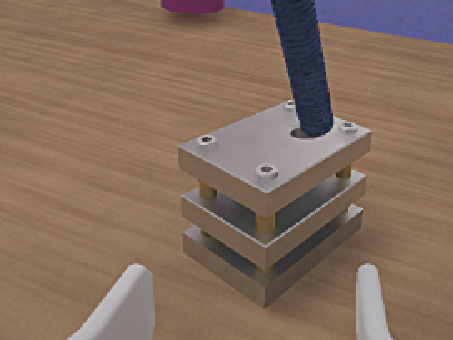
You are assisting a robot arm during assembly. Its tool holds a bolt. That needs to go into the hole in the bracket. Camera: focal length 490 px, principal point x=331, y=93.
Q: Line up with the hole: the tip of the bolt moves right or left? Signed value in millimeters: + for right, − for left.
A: -2.9

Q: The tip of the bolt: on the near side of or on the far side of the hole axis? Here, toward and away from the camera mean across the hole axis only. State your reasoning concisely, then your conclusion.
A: Tip at x=317, y=124, hole at x=305, y=131
Gap along the axis ≈ 18.1 mm
Pushed straight in, it lands at x=312, y=192
Its miss has a component of 60.0 px to the near side
Scale that way ≈ 1.83 px/mm
Offset = 60.0 / 1.83 = 32.8 mm
Final answer: near side

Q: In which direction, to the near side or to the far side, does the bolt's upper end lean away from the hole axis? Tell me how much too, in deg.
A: 23° to the near side

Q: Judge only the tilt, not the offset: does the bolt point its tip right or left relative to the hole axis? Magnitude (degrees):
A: 10° right
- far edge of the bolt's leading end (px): x=316, y=112
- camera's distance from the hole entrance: 14.9 cm
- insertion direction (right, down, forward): [-0.07, 0.93, 0.37]
